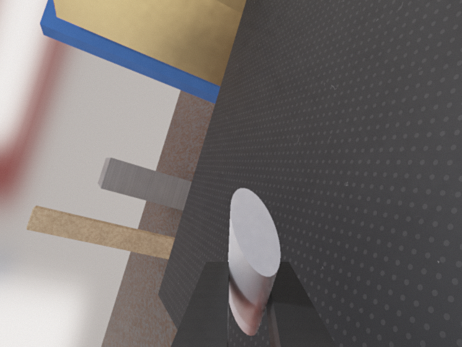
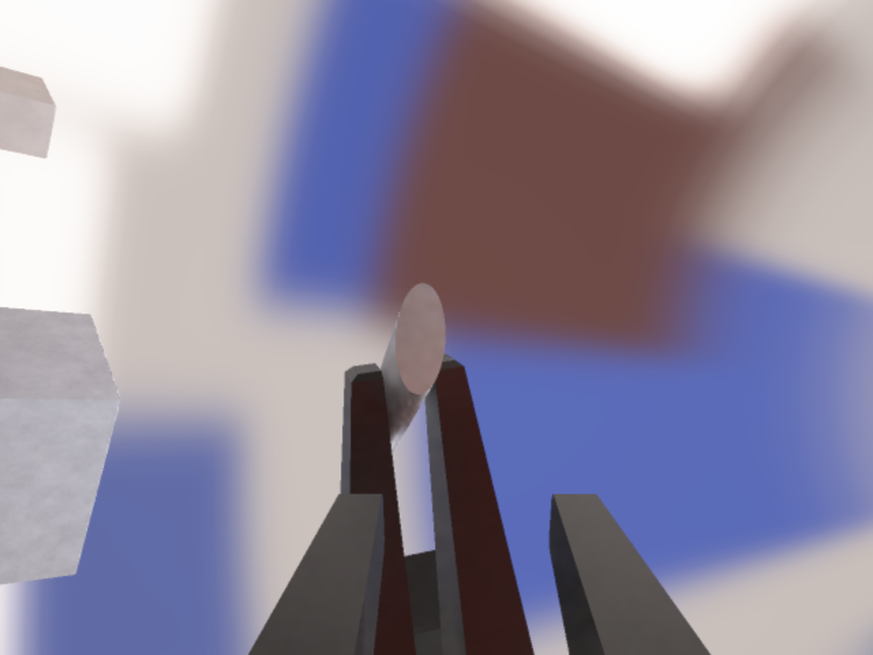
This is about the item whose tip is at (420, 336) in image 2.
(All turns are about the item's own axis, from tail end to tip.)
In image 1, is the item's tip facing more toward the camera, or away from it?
Away

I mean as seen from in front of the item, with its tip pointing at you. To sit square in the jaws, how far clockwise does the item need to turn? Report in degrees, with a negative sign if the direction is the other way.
-15

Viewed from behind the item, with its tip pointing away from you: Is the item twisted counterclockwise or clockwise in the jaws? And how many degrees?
Counterclockwise, 15°

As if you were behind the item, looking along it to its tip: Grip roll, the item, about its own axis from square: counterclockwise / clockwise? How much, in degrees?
Counterclockwise, 15°

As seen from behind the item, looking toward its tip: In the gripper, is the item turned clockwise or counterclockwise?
Counterclockwise
